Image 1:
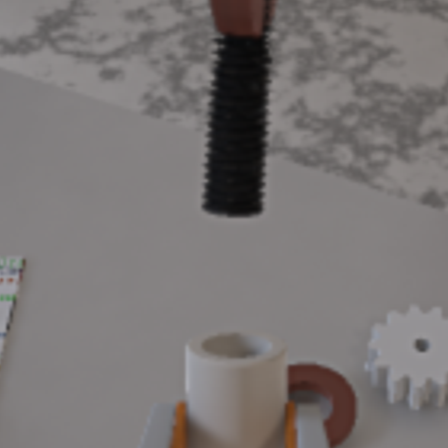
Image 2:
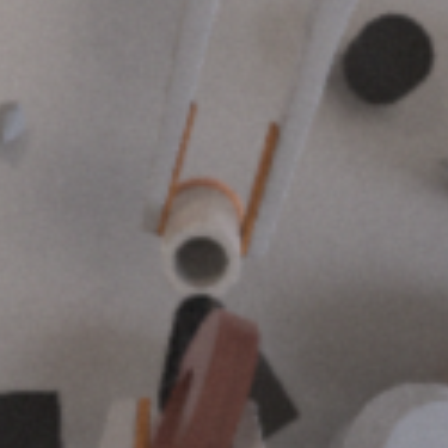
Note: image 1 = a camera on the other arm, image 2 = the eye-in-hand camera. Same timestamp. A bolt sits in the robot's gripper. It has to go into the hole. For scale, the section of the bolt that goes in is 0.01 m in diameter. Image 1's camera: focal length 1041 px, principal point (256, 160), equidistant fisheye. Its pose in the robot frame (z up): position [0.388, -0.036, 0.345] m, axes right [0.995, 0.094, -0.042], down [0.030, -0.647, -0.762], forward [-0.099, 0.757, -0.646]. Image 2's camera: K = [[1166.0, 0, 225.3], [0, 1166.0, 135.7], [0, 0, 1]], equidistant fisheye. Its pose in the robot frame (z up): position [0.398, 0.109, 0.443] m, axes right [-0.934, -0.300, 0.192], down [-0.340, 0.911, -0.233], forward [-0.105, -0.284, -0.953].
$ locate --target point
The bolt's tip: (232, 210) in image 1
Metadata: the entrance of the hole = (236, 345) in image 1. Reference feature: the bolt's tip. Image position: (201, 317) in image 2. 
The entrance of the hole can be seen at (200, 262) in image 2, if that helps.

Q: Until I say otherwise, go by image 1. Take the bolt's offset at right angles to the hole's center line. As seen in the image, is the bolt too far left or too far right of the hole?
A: Too far left
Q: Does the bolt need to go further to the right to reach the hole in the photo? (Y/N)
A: Y
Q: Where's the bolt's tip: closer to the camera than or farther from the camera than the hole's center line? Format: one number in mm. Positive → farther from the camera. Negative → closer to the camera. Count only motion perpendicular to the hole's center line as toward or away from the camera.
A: 2.4
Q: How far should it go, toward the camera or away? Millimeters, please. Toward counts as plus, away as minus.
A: +2.4 mm
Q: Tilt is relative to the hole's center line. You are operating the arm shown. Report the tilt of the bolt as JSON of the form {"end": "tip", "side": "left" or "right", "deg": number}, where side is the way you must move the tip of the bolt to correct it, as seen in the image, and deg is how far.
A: {"end": "tip", "side": "right", "deg": 3.2}
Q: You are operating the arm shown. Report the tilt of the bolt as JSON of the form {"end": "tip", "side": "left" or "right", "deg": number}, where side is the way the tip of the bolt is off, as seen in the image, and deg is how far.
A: {"end": "tip", "side": "left", "deg": 3.2}
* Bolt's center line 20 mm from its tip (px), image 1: (240, 82)
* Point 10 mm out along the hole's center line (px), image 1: (236, 285)
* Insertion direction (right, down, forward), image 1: [-0.01, 0.98, 0.18]
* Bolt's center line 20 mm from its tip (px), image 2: (194, 365)
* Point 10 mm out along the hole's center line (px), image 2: (200, 281)
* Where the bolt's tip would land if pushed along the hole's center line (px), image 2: (201, 274)
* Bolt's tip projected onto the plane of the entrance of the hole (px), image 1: (231, 340)
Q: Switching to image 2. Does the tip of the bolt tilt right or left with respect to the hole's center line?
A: Right
